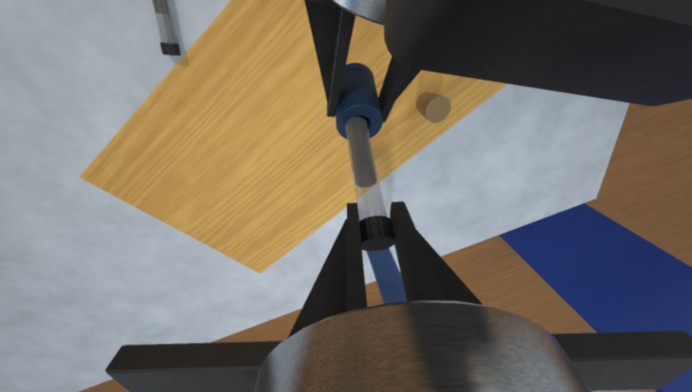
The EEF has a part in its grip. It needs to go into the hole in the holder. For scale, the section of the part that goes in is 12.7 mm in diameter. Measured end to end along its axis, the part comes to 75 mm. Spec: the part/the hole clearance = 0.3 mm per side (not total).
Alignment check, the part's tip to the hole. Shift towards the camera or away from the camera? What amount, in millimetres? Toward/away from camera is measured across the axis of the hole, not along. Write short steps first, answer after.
Tip at (355, 124), hole at (359, 125)
Gap along the axis ≈ 0.4 mm
Pushed straight in, it lands at (355, 124)
Its miss has a component of 1.4 px towards the camera
Scale that way ≈ 1.31 px/mm
Offset = 1.4 / 1.31 = 1.1 mm
=> 1.1 mm away
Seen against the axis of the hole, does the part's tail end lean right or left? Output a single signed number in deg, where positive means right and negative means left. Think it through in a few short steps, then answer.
Tip at (355, 124)
50 mm back along its center line: (368, 195)
If it were straight, that would be at (364, 195)
The difference has a component of 4.3 px right
At about 2.09 px/mm, that's 4.3 / 2.09 = 2.1 mm
Its tail end leans asin(2.1 / 50) = 2° that way, so its tip points left
=> 2
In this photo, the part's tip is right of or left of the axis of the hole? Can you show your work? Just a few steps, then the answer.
Tip at (355, 124), hole at (359, 125)
Gap along the axis ≈ 0.4 mm
Pushed straight in, it lands at (355, 124)
Its miss has a component of 3.5 px left
Scale that way ≈ 1.7 px/mm
Offset = 3.5 / 1.7 = 2.1 mm
=> left
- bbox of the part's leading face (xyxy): [346, 116, 365, 131]
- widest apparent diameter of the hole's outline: 22 px
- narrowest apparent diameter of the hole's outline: 17 px
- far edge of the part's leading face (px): (356, 131)
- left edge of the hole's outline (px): (348, 126)
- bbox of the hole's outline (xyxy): [348, 116, 370, 133]
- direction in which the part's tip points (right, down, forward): [-0.10, -0.83, 0.54]
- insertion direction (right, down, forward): [-0.06, -0.84, 0.54]
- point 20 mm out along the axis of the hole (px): (362, 150)
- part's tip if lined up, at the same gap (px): (359, 125)
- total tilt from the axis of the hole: 2°
